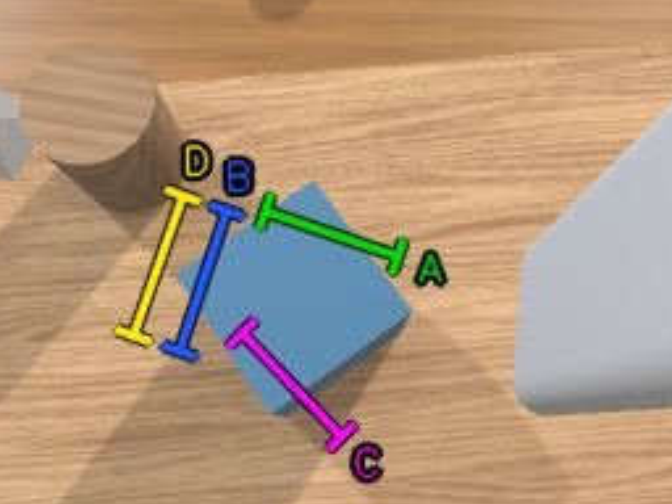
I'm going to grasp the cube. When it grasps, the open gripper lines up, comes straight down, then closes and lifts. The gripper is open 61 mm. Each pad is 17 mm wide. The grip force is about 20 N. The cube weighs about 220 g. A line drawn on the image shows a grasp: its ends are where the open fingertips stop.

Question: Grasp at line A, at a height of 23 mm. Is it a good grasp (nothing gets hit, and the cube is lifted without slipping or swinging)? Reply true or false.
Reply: false
